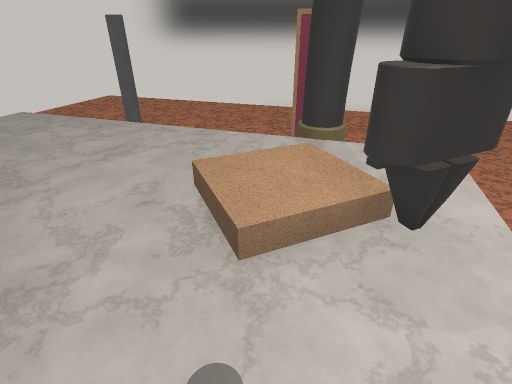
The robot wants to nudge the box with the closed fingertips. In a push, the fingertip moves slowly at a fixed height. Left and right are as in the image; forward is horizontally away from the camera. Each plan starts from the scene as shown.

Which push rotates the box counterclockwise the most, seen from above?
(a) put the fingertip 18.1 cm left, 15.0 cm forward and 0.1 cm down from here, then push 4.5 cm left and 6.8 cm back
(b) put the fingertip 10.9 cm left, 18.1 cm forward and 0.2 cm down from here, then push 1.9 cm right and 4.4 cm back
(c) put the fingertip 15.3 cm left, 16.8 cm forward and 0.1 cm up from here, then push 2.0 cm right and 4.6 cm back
(a)

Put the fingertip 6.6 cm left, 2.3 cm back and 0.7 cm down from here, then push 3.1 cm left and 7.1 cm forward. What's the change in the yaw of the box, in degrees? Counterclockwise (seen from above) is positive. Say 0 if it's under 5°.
0

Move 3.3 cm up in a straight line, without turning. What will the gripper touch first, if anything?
Nothing

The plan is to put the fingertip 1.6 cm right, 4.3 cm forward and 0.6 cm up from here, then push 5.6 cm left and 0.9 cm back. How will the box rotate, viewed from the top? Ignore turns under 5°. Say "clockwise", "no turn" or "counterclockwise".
clockwise

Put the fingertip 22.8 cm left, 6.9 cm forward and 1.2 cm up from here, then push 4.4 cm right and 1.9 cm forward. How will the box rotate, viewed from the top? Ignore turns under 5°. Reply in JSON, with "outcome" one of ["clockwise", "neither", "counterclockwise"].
{"outcome": "clockwise"}

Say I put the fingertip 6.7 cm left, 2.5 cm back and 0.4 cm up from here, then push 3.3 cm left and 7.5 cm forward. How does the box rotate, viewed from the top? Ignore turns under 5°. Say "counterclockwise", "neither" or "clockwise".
neither

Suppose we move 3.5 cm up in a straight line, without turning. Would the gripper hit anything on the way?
No.

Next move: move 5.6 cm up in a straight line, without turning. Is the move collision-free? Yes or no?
Yes

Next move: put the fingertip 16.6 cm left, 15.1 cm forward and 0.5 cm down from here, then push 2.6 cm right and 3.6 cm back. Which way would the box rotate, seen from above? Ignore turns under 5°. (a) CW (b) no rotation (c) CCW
b

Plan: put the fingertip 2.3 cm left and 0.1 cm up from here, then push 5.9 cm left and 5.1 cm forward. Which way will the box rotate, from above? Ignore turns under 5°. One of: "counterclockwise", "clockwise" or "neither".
neither
